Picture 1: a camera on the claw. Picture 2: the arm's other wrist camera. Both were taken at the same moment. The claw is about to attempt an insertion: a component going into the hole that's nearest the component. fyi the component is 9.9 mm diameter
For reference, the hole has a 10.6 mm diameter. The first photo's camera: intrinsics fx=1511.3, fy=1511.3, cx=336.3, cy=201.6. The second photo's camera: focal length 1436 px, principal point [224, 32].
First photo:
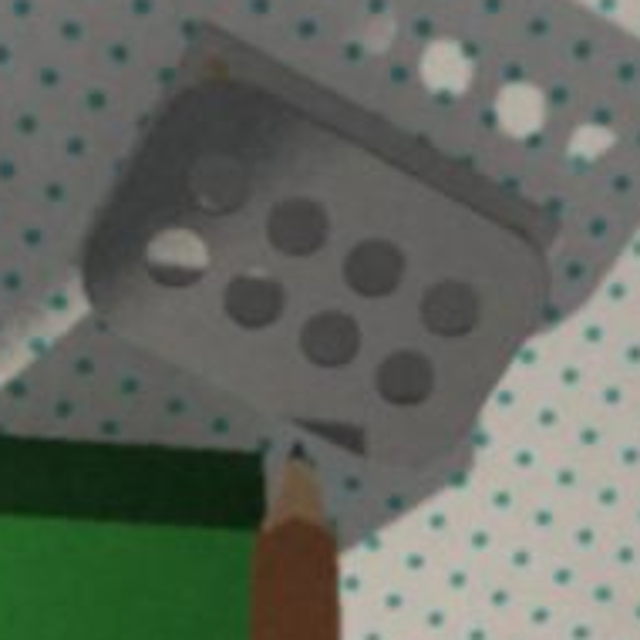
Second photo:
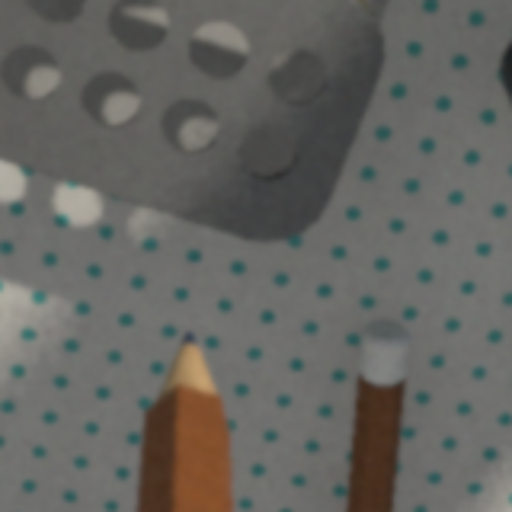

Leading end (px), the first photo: [297, 444]
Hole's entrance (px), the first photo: [297, 226]
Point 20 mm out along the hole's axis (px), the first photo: [297, 268]
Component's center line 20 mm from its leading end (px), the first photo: [297, 539]
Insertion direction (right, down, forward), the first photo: [-0.02, -0.31, 0.95]
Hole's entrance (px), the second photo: [189, 126]
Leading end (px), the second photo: [189, 335]
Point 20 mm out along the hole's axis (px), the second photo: [189, 166]
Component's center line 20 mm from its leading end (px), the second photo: [187, 411]
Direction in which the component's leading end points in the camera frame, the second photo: [-0.02, -0.22, 0.98]
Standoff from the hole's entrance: 79.2 mm
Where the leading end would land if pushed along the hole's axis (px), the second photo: [189, 127]
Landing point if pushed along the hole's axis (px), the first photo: [297, 226]

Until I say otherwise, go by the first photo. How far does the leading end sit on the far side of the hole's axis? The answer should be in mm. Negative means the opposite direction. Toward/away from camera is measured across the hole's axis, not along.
-0.1

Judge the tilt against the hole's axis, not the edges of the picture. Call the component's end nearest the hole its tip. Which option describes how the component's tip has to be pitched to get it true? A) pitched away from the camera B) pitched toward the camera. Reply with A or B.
A

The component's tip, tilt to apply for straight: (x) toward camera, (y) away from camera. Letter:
y
